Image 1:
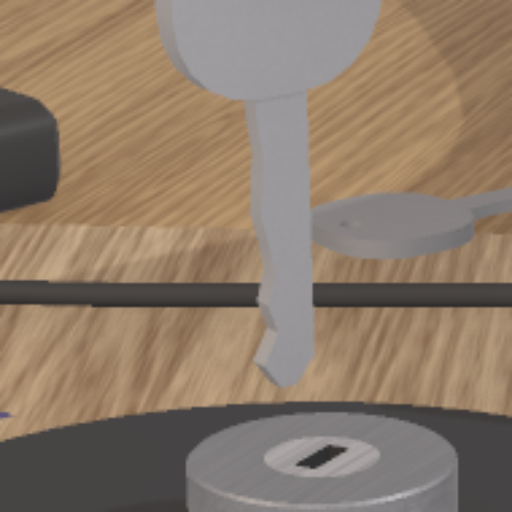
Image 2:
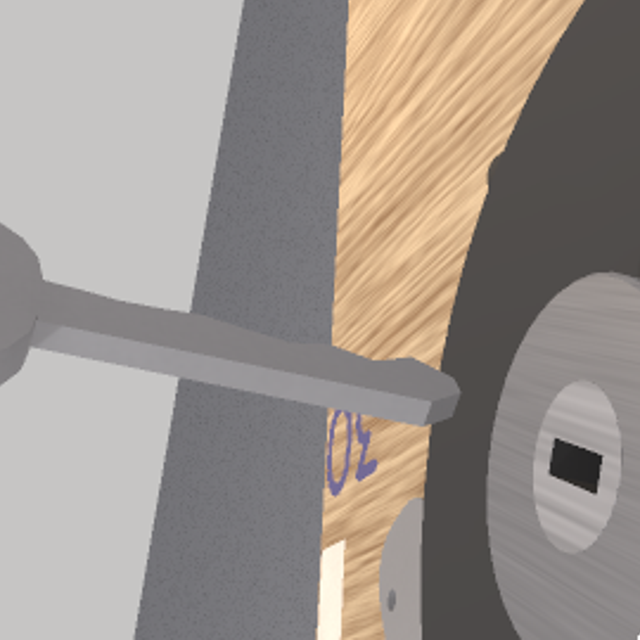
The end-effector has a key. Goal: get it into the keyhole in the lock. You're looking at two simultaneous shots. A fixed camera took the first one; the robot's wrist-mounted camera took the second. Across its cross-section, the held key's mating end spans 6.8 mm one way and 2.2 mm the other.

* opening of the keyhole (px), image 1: [322, 457]
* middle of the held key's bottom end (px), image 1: [283, 383]
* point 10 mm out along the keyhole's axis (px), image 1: [319, 372]
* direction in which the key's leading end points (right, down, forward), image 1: [-0.03, 0.92, 0.39]
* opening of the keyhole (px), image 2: [575, 465]
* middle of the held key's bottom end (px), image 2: [452, 397]
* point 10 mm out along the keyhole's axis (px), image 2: [451, 438]
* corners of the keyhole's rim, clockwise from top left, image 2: [554, 437], [603, 455], [597, 495], [548, 474]
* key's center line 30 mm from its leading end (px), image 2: [80, 320]
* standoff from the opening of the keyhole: 9.2 mm
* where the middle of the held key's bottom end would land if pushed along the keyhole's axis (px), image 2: [562, 421]
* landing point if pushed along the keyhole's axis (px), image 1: [286, 460]
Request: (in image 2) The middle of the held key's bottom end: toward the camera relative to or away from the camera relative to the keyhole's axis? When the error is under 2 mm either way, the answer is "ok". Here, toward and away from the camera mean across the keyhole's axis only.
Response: away
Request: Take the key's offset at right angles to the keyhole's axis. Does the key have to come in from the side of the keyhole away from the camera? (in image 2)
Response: Yes
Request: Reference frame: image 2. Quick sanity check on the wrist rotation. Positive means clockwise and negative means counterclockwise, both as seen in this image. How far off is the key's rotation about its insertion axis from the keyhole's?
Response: 25°
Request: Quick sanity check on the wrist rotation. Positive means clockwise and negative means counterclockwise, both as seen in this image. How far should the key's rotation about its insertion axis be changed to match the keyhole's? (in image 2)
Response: -25°
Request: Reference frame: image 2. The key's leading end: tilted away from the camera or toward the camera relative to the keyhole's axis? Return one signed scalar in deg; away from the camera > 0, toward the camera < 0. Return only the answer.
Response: -1
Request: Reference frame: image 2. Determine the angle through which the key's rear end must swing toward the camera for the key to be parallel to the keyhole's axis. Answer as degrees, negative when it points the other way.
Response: 1
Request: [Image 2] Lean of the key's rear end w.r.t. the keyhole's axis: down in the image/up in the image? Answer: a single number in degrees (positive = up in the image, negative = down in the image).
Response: -1
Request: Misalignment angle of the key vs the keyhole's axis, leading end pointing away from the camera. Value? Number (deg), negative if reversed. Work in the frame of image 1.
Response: 1
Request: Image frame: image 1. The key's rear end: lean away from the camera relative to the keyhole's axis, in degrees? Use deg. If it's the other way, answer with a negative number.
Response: -1
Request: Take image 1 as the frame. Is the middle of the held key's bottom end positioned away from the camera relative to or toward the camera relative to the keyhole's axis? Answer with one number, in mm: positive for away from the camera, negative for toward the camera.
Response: -0.9
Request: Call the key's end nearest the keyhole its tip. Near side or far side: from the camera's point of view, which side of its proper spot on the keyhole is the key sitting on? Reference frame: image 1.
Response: Near side
